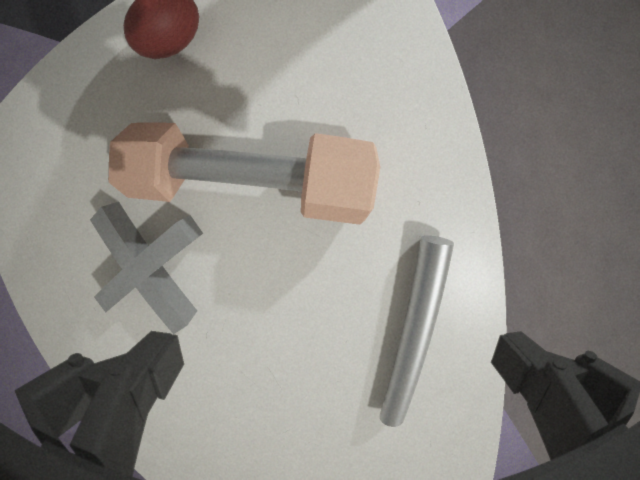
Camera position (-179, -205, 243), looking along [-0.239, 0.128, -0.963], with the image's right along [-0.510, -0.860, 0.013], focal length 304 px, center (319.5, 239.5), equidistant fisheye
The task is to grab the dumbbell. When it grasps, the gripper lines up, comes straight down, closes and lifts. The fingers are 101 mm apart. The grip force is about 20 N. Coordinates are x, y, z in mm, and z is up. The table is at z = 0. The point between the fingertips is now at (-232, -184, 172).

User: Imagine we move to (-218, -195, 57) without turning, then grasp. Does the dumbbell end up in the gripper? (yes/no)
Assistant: no

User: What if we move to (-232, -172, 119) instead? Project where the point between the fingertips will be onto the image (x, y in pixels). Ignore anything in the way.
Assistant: (312, 298)

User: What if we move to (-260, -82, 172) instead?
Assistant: (179, 469)
